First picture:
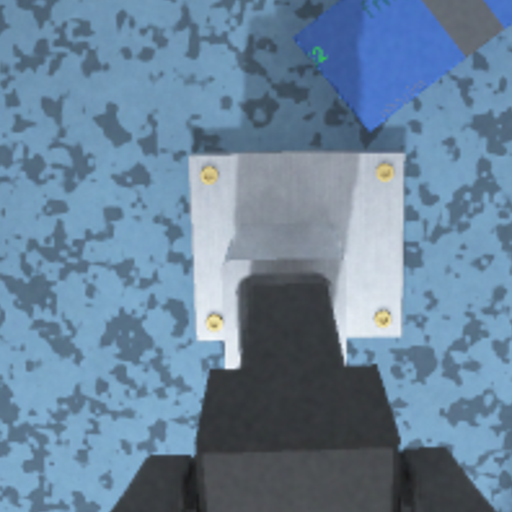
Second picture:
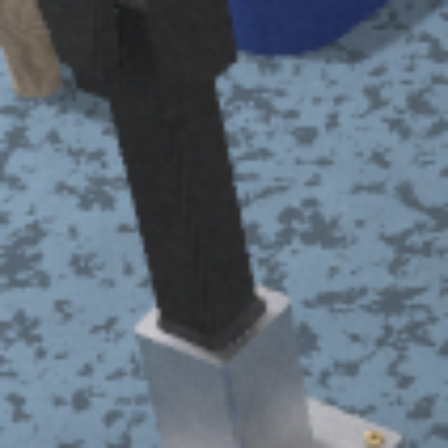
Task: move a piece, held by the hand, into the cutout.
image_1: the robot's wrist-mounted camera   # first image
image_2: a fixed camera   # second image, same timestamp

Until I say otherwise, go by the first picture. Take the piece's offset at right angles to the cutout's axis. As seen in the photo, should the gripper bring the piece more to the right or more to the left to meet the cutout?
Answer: It should bring it more to the left.
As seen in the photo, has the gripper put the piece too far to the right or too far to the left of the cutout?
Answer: It has put it too far to the right.
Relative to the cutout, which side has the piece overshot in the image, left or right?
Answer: Right
